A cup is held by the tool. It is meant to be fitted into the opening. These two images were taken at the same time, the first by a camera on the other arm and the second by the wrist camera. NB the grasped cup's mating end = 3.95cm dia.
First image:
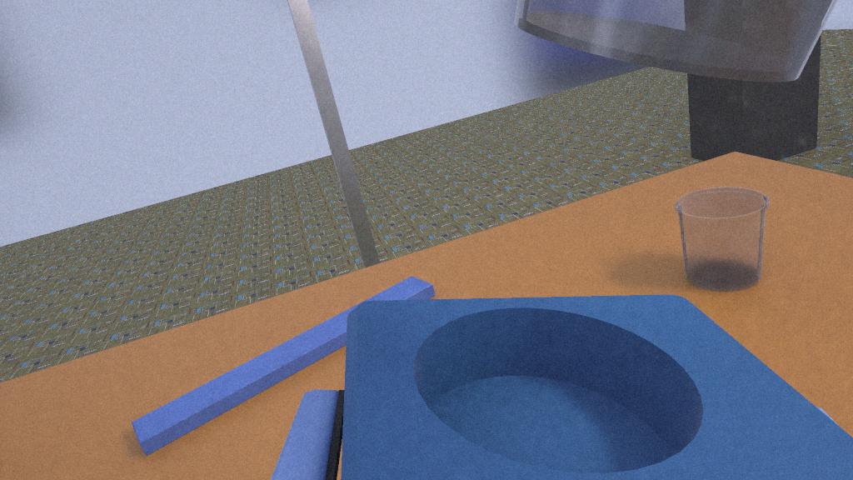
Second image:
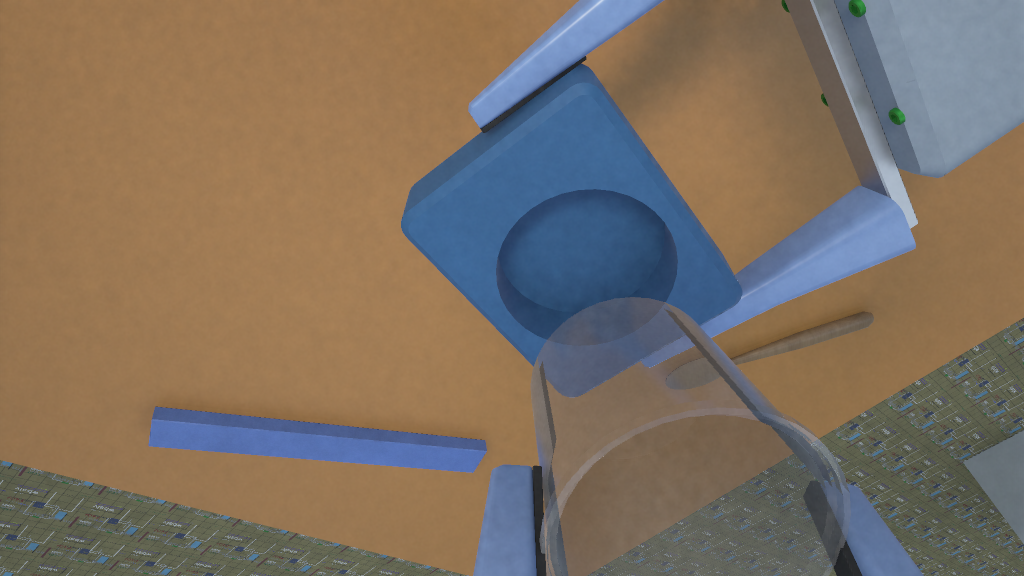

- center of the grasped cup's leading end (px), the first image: (648, 44)
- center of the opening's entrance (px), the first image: (551, 371)
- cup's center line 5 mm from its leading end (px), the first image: (659, 7)
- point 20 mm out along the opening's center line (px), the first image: (564, 275)
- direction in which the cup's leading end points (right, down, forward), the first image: [-0.13, 0.87, 0.48]
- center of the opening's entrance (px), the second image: (586, 272)
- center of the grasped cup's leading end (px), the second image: (623, 383)
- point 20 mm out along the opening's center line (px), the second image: (594, 311)
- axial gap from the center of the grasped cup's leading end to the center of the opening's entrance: 5.93 cm
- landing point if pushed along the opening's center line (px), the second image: (592, 247)
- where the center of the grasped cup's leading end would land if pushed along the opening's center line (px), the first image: (593, 389)
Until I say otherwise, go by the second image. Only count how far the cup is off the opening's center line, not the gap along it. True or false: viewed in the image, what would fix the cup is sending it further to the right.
False
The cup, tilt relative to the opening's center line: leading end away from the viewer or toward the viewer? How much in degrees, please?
8° away
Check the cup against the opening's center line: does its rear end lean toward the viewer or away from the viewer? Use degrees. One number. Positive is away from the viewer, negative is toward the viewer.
-8
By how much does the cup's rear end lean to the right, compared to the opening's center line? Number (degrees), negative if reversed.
6
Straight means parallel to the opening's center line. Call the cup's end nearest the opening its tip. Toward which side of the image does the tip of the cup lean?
Left
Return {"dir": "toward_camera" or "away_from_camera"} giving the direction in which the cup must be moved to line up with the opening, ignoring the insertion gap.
{"dir": "away_from_camera"}
